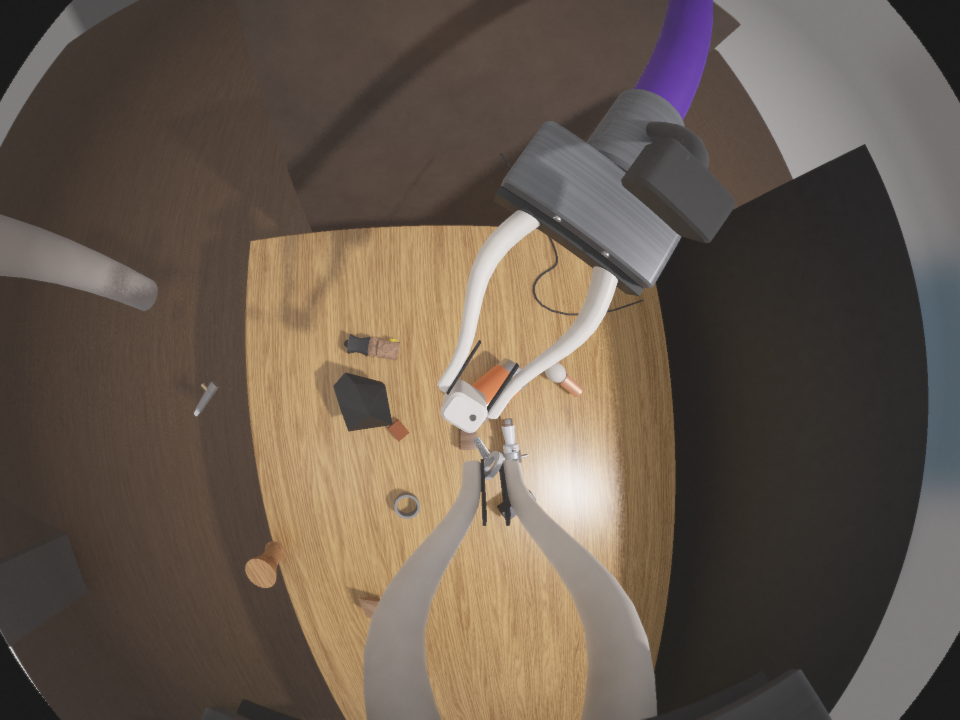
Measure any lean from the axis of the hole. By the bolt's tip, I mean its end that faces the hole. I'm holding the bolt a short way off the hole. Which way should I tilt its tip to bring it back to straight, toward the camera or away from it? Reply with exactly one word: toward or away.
toward
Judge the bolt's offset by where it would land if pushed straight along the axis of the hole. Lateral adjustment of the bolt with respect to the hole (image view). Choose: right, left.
Left
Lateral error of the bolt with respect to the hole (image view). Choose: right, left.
Right
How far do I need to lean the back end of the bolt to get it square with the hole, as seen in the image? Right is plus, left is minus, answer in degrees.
-10°
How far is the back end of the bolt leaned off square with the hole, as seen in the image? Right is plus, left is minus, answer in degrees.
10°
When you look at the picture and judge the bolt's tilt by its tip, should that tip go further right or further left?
The tip should go further right.
